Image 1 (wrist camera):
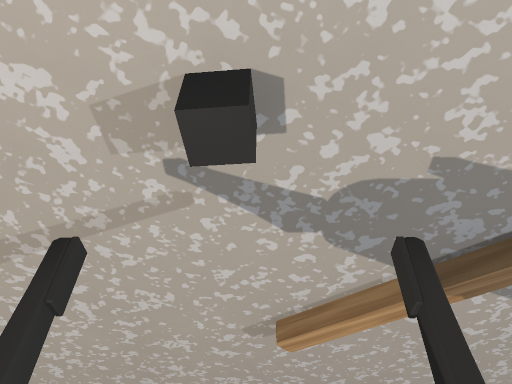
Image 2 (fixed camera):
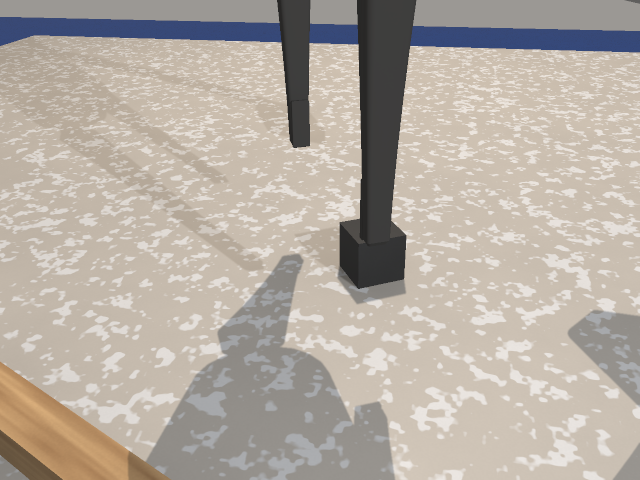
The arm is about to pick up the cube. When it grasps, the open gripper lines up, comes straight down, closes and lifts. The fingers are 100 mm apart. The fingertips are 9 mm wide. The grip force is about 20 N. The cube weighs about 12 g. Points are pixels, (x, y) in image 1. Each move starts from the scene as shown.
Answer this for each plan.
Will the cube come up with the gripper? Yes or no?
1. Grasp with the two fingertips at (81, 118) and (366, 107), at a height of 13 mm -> Yes
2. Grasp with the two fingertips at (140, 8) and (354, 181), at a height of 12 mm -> No
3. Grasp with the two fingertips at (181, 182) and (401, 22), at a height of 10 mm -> No
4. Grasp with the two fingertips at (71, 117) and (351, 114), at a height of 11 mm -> Yes
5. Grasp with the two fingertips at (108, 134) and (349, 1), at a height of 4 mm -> No
